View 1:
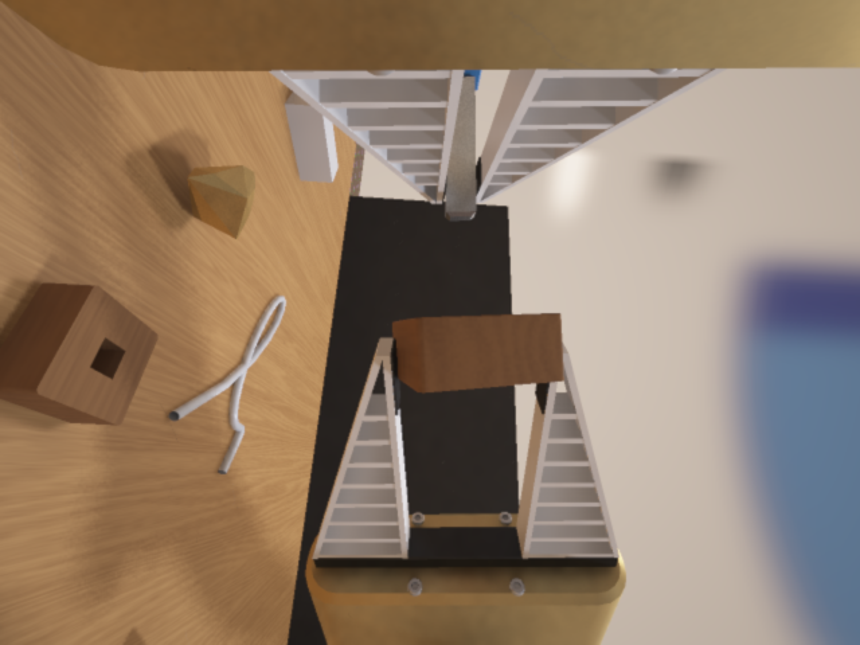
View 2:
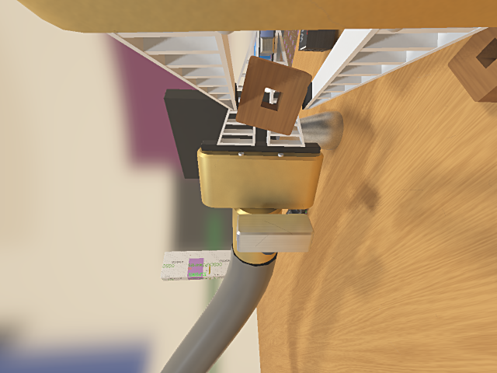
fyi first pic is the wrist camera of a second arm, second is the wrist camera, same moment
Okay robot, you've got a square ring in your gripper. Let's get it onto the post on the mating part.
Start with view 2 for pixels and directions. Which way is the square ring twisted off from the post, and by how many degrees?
Clockwise, 15°
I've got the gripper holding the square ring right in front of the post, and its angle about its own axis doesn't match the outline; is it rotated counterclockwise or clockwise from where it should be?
It's rotated 15° clockwise from where it should be.
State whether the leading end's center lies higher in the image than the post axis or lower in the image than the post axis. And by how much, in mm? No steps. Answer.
27.7 mm lower
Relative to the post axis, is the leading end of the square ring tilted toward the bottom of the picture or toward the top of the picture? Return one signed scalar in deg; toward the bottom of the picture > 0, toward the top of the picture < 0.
-5
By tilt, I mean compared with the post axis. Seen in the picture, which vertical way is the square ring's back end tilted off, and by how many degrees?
Down, 5°
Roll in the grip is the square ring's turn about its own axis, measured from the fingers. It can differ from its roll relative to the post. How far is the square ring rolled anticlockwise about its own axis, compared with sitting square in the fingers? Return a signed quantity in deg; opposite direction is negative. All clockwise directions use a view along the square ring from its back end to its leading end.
-15
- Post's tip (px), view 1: (460, 218)
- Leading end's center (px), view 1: (466, 317)
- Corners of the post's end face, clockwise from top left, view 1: (450, 216), (471, 216), (469, 220), (449, 220)
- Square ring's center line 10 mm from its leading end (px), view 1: (468, 356)
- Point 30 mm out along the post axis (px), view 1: (461, 311)
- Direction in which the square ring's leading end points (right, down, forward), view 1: [-0.04, -1.00, 0.02]
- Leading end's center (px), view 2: (270, 94)
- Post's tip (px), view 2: (267, 45)
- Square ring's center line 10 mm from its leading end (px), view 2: (271, 97)
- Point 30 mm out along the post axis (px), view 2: (271, 40)
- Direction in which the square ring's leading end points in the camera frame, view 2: [0.03, -0.55, 0.84]
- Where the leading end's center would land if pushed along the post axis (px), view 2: (266, 89)
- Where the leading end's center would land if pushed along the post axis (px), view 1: (465, 196)
